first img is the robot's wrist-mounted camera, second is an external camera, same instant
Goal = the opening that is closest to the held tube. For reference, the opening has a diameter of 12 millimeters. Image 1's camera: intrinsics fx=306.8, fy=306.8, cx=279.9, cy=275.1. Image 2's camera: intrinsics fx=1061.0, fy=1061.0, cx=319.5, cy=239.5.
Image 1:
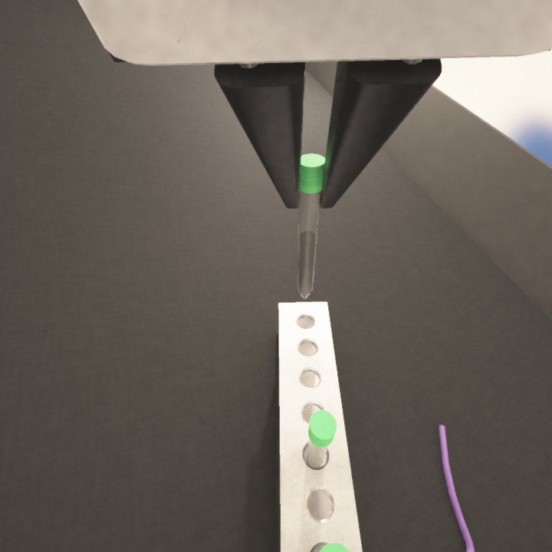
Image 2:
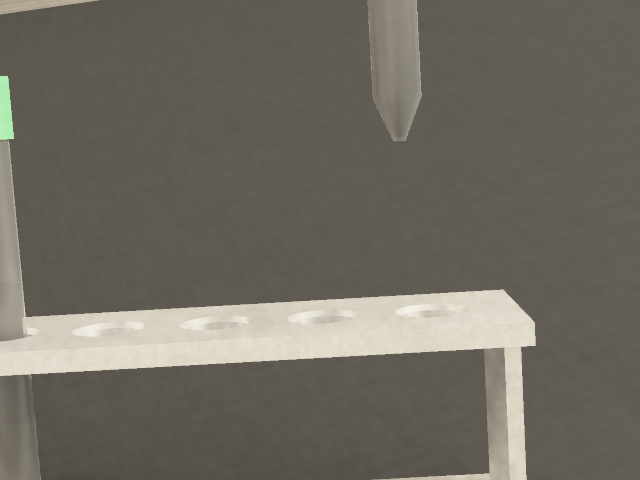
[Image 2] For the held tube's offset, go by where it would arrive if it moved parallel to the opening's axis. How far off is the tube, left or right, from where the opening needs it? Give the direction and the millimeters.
4.5 mm left
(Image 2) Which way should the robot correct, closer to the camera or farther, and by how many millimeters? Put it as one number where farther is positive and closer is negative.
-1.7 mm
